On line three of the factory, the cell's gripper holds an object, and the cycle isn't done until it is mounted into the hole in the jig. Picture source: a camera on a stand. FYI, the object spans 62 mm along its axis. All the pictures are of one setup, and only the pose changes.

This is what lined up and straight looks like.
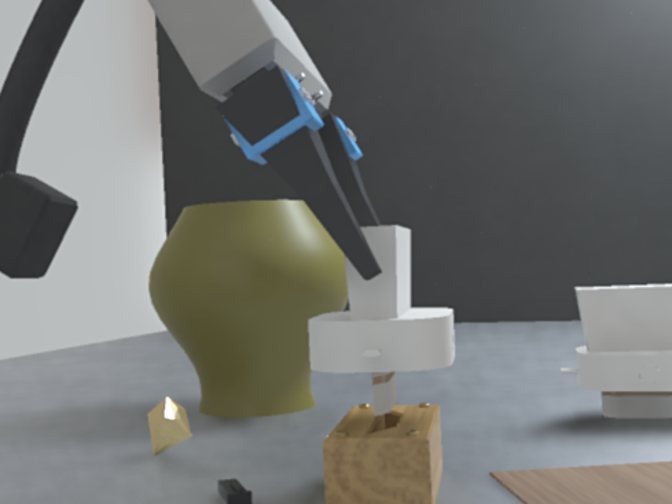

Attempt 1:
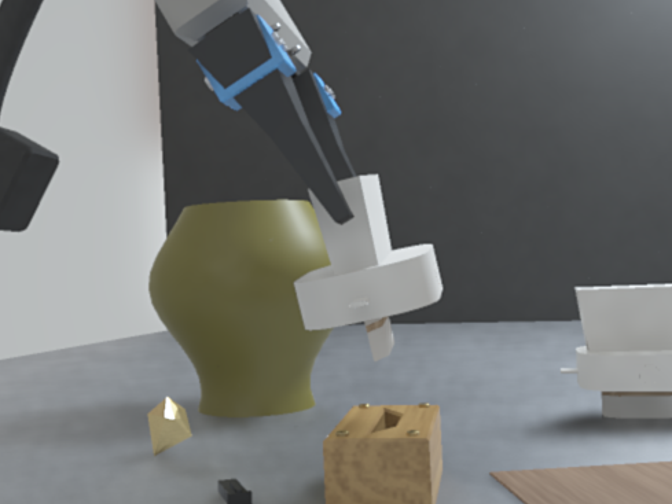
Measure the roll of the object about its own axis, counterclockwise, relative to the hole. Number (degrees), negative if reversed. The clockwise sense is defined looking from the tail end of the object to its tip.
0
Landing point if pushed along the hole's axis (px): (389,415)

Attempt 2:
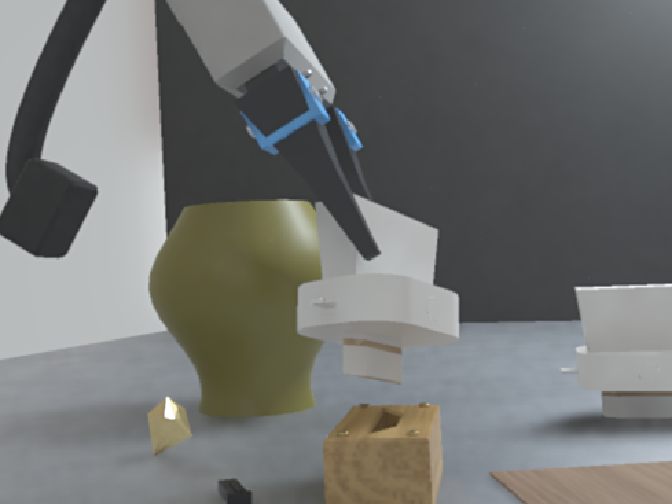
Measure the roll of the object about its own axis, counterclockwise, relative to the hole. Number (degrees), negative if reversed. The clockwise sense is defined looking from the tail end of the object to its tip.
-29
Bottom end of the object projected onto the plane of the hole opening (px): (380,412)
